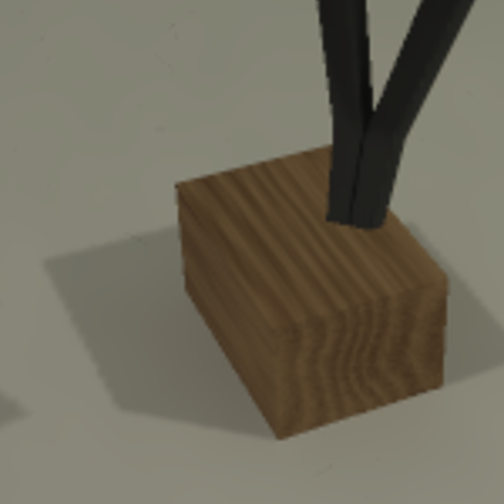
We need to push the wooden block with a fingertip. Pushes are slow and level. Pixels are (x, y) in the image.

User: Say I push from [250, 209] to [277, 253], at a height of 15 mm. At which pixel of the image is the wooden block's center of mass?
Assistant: [307, 284]

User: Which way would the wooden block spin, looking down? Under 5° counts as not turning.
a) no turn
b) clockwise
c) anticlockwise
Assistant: a
